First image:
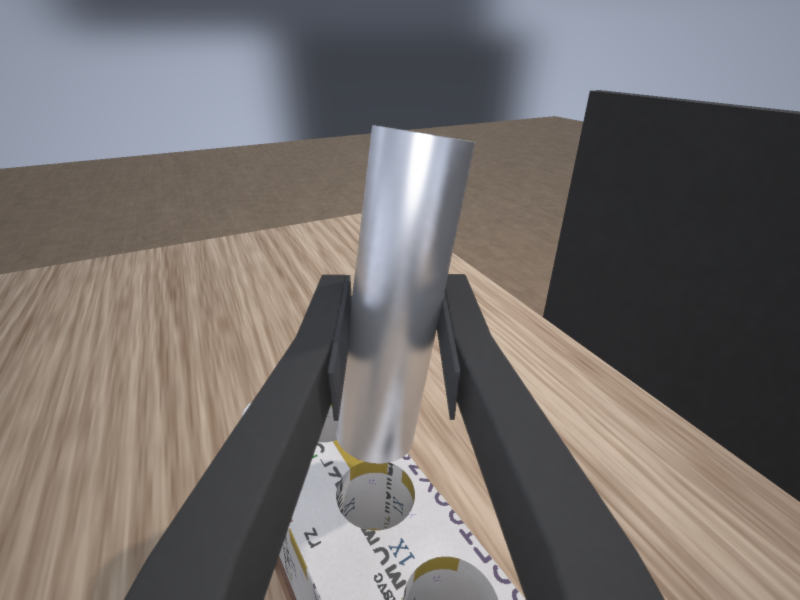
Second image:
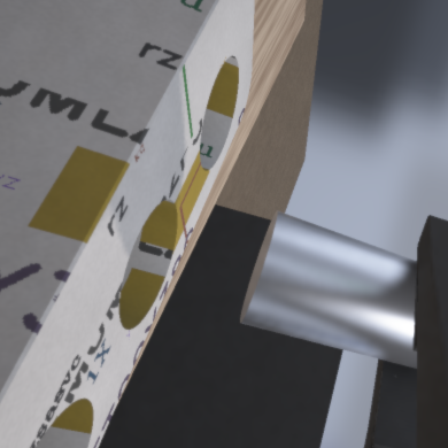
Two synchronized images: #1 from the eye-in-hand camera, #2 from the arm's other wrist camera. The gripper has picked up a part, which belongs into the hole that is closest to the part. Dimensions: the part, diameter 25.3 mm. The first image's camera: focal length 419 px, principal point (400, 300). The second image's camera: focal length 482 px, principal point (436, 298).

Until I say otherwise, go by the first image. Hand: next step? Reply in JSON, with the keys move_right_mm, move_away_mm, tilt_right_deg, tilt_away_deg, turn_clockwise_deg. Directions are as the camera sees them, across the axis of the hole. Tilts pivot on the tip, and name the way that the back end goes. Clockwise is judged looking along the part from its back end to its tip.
{"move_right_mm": 1.0, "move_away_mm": -8.2, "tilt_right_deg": -6, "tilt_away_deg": -7, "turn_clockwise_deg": 0}

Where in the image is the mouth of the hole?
(375, 492)

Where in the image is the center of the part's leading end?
(375, 434)

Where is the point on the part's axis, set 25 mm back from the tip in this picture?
(385, 369)

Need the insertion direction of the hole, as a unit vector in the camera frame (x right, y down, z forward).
[-0.06, 0.87, 0.49]

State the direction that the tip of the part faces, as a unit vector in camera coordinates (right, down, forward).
[-0.15, 0.91, 0.38]

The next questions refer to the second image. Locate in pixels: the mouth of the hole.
(151, 264)

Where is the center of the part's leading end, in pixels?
(258, 266)

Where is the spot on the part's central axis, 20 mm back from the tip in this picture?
(346, 293)

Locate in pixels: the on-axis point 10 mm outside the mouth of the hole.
(205, 279)

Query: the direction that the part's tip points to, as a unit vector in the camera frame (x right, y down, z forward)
[-0.87, -0.29, -0.41]

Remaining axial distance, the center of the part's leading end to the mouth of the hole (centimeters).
1.81 cm

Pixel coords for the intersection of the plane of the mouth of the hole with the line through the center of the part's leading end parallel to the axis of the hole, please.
(168, 240)

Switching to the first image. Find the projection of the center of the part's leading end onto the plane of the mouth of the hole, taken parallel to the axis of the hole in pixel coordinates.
(373, 471)

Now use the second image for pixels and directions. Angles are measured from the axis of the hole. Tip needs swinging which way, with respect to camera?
Away from the camera.

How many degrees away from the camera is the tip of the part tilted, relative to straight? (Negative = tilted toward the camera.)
-8.6°

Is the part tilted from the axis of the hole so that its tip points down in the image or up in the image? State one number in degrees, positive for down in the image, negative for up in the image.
-0.8
